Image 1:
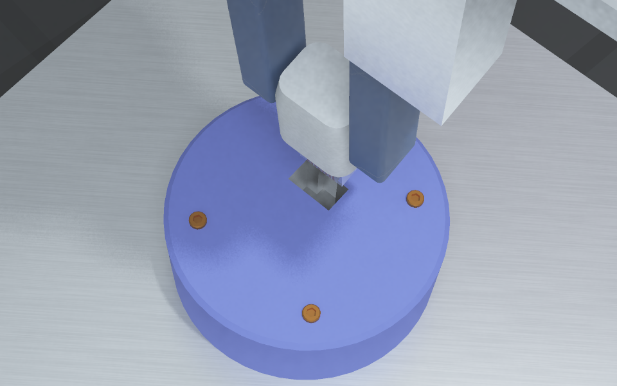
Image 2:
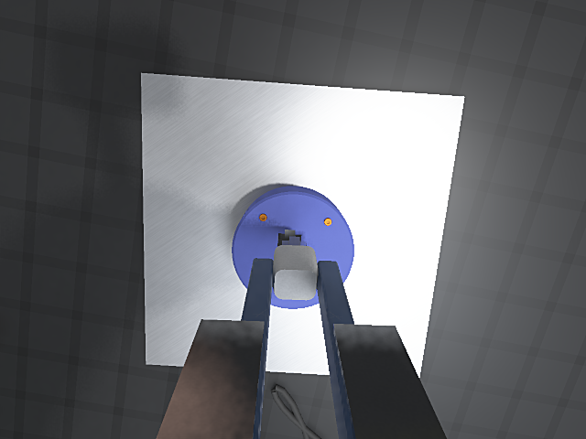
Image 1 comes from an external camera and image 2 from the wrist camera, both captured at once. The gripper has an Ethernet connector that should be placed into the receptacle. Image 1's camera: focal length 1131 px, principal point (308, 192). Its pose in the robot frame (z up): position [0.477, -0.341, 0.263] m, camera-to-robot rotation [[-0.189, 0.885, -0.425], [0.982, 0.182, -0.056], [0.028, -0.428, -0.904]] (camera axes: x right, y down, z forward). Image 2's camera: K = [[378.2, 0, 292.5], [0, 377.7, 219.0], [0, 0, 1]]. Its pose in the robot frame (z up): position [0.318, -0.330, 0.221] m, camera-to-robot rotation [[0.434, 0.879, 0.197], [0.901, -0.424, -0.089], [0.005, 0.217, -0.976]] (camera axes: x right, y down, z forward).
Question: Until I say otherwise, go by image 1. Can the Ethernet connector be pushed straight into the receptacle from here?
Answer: Not yet. Tilt the Ethernet connector's tail end 3° right and 6° to the far side, pivoting on its tip. Move the Ethernet connector 2 mm left and 1 mm to the far side. Then slide it straight in.
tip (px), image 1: (330, 160)
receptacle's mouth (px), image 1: (318, 184)
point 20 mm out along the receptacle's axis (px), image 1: (321, 142)
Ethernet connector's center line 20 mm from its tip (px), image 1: (329, 123)
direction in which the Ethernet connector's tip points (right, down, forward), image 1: [0.03, 0.34, 0.94]
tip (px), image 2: (293, 246)
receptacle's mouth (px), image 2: (289, 240)
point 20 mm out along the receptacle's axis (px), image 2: (289, 252)
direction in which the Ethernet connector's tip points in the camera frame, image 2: [-0.01, -0.32, 0.95]
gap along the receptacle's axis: 14 mm
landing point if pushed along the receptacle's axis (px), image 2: (293, 239)
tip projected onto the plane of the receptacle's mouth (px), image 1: (327, 187)
